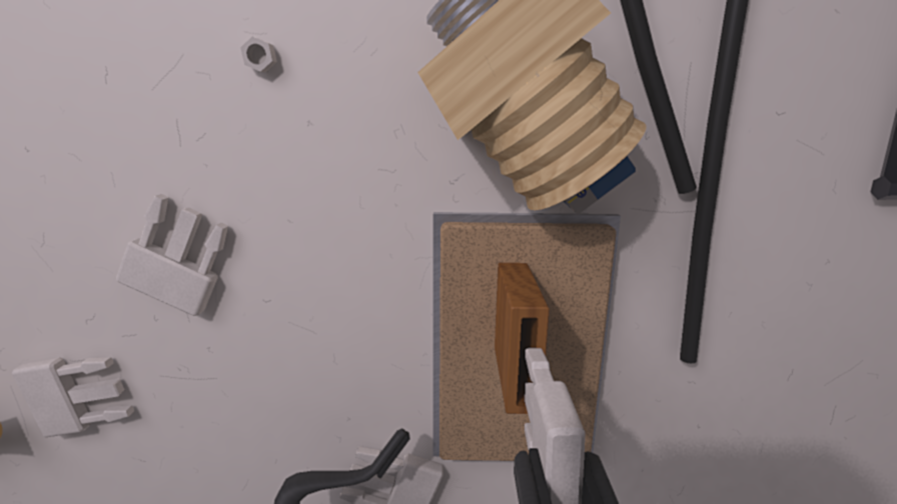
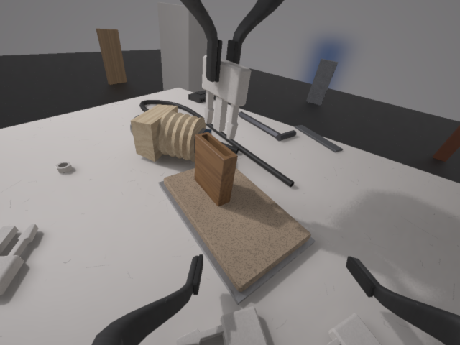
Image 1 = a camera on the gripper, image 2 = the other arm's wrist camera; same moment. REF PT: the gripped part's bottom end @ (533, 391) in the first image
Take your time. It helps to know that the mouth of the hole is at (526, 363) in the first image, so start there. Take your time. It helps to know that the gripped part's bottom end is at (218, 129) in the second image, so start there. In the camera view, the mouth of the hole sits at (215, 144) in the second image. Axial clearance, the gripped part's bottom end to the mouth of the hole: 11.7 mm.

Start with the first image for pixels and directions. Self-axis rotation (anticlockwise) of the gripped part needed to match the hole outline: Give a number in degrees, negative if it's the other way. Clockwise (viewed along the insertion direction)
-3

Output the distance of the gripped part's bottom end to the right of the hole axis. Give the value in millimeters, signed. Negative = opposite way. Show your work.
Leading end at (533, 391), hole at (526, 363)
Gap along the axis ≈ 11.7 mm
Pushed straight in, it lands at (526, 369)
Its miss has a component of 1.7 px to the left
Scale that way ≈ 3.35 px/mm
Offset = 1.7 / 3.35 = 0.5 mm
Answer: -0.5

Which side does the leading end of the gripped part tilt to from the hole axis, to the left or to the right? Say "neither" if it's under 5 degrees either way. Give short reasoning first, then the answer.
Leading end at (533, 391)
30 mm back along its center line: (555, 469)
If it were straight, that would be at (555, 469)
The difference has a component of 0.0 px to the right
At about 4.62 px/mm, that's 0.0 / 4.62 = 0.0 mm
Its rear end leans asin(0.0 / 30) = 0° that way
Answer: neither

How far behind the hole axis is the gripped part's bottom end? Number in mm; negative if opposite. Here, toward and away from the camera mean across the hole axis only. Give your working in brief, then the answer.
The first image: leading end at (533, 391), hole at (526, 363)
The second image: leading end at (218, 129), hole at (215, 144)
Let g be the gap along the axis, d the offset away from the first image's camera, and s the offset to the right in the first image
s ≈ -0.5 mm
In the first image it looks 7.7 mm out along the axis: 0.52 g + 0.86 d = 7.7
In the second image it looks 9.4 mm out along the axis: 0.87 g - 0.3 d + 0.4 s = 9.4
Solving: g = 11.7 mm, d = 1.9 mm
Answer: 1.9

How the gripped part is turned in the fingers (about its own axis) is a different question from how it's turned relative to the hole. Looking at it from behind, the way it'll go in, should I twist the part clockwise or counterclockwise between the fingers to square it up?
clockwise
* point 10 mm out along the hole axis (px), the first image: (532, 381)
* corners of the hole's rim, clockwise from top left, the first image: (521, 317), (538, 317), (532, 406), (515, 406)
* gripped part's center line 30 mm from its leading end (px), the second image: (223, 79)
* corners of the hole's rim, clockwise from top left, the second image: (201, 135), (207, 134), (231, 154), (225, 156)
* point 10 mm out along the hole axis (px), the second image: (216, 131)
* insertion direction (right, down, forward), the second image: [-0.12, 0.79, 0.60]
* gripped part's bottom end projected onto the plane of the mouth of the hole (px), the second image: (217, 145)
